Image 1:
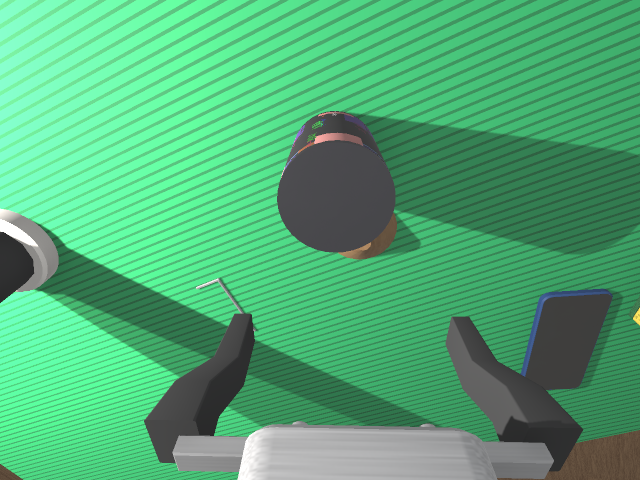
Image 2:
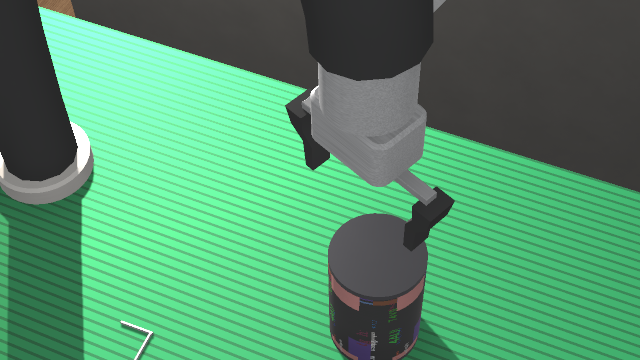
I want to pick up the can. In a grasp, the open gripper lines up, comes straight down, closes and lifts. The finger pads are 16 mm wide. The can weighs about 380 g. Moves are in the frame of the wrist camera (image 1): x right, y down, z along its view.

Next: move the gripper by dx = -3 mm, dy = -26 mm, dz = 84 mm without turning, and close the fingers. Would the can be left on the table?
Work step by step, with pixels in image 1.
Open fingertips: (272, 257) and (397, 258)
Their height above the table: 115 mm
Way in: clear.
Between the pads: nothing. They close 5 mm short of it.
Answer: Yes.
